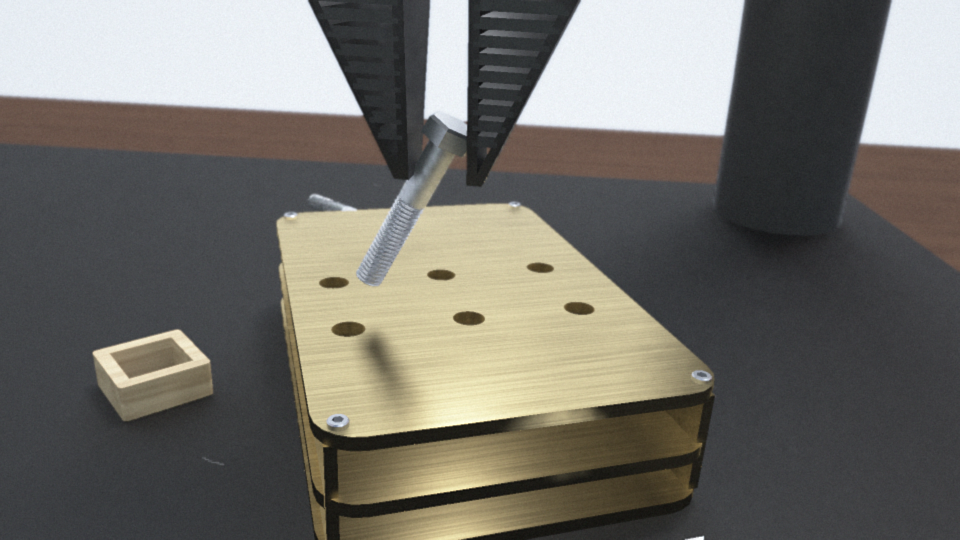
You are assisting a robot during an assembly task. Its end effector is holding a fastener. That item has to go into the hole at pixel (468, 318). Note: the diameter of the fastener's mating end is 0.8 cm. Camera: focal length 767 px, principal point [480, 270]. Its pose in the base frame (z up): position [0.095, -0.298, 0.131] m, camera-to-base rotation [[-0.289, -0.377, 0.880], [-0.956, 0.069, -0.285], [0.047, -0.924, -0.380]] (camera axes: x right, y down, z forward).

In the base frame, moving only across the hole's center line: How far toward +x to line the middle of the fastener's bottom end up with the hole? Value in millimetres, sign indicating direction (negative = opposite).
-11.6

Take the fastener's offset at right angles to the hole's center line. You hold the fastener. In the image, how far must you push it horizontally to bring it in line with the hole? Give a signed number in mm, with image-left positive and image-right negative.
-28.5 mm

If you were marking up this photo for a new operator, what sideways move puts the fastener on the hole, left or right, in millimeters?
Right, 28.5 mm

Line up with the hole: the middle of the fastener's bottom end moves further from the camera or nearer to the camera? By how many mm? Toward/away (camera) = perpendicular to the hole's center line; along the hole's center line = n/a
nearer, 5.3 mm

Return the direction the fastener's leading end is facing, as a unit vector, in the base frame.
[0.21, 0.41, -0.89]

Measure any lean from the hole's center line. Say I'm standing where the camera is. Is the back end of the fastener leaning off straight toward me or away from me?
Toward

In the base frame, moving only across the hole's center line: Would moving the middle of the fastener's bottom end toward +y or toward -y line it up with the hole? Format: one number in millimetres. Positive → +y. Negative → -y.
-26.6

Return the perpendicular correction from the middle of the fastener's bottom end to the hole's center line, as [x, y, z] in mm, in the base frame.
[-11.6, -26.6, 0.0]

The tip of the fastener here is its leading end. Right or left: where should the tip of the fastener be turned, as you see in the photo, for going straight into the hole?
right

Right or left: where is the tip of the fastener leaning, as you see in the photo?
left
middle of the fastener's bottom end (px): [368, 278]
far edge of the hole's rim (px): [468, 311]
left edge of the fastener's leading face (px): [355, 273]
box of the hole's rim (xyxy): [452, 311, 485, 325]
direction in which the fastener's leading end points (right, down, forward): [-0.49, 0.77, 0.41]
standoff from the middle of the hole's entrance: 9.4 mm
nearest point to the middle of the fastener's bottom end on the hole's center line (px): [470, 287]
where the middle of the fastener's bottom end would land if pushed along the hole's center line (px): [368, 308]
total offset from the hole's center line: 29.0 mm
